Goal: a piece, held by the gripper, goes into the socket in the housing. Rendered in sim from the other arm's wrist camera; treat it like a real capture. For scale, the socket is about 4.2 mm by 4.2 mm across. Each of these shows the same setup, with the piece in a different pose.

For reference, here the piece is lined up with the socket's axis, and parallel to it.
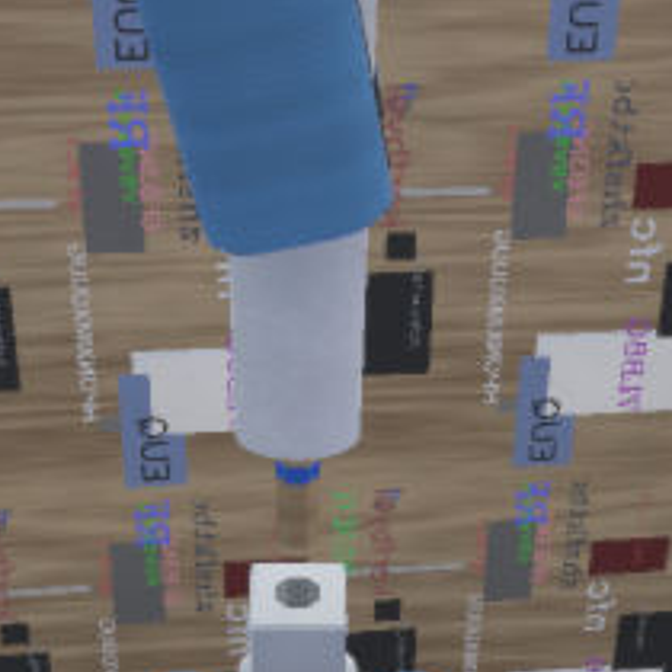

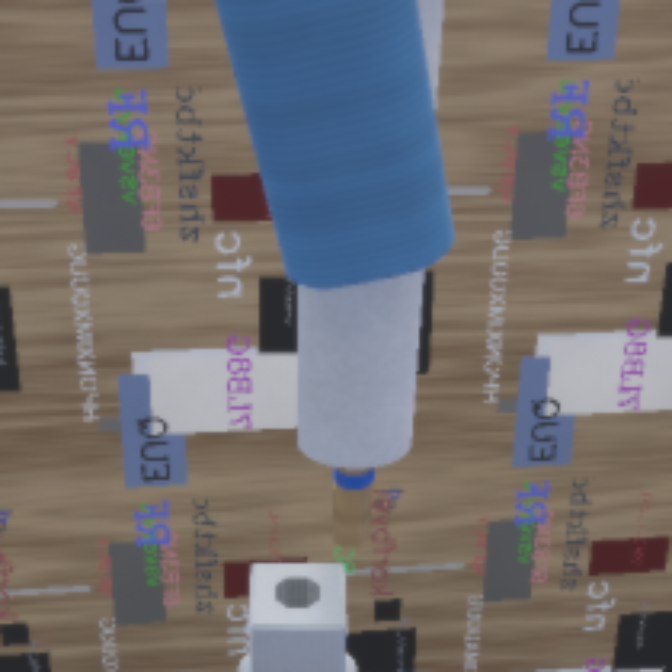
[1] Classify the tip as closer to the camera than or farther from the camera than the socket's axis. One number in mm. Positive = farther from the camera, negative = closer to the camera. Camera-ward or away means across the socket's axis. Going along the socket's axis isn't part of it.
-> 7.6
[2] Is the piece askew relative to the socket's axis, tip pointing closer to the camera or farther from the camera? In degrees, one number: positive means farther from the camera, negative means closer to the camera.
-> 0
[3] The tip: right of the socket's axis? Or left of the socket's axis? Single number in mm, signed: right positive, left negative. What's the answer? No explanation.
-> 4.9

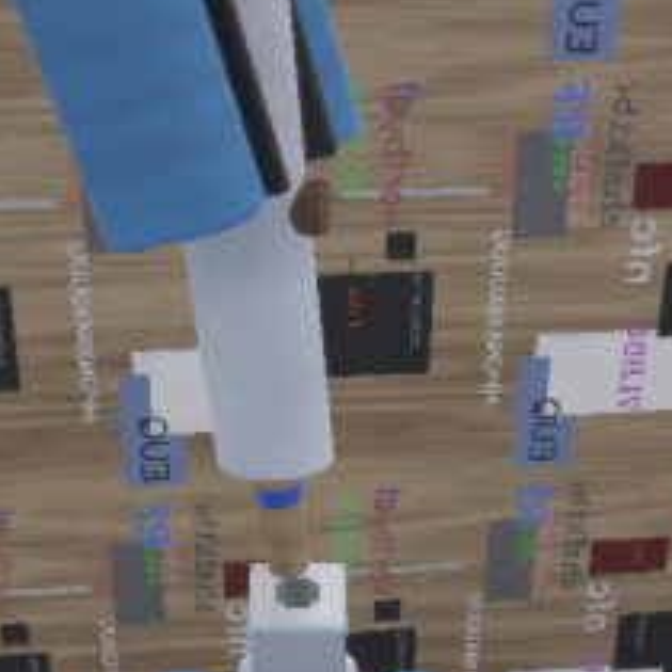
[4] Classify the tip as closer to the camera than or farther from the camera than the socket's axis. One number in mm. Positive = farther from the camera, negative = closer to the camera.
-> 0.7
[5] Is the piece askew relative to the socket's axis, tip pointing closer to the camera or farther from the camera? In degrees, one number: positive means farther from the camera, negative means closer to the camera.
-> -9
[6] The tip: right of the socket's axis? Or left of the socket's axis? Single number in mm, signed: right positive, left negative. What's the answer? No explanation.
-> -0.8

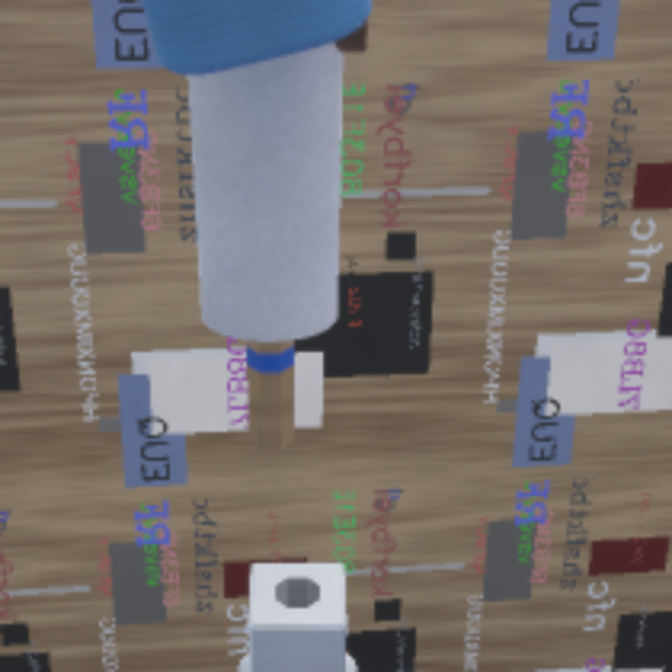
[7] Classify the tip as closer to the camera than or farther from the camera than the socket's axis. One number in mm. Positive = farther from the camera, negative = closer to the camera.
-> -1.4
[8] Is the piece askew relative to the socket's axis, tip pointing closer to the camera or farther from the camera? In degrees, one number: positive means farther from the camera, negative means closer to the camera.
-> 0
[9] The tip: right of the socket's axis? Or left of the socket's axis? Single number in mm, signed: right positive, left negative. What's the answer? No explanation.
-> -2.1

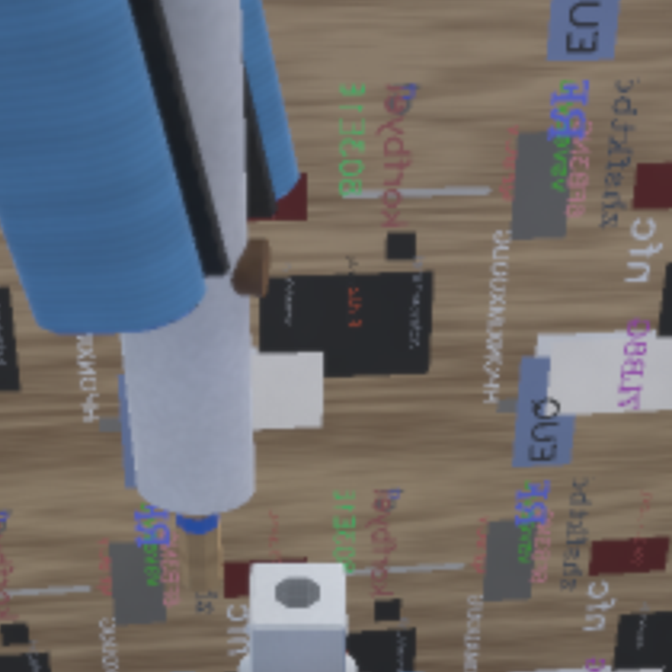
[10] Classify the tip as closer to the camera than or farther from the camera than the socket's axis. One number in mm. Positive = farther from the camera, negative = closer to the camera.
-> 2.0
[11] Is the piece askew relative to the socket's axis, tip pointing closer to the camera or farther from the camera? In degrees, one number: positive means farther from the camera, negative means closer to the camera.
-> 2
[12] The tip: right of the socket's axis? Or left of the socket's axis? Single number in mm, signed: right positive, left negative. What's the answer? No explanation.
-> -8.7

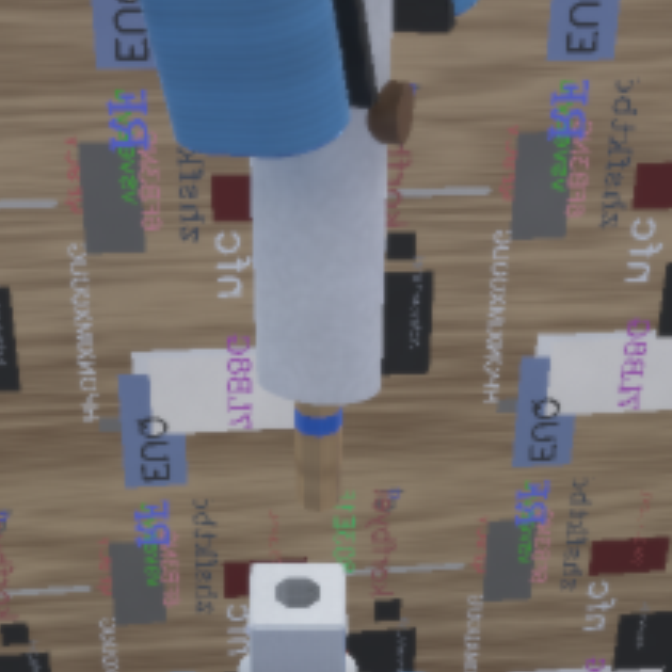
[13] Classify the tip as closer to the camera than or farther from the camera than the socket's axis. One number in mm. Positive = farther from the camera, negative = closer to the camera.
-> -0.1
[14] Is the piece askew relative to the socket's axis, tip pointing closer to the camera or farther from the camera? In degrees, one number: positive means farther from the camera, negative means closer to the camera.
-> -7
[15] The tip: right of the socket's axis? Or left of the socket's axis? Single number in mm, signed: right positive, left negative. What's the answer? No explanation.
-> 1.8
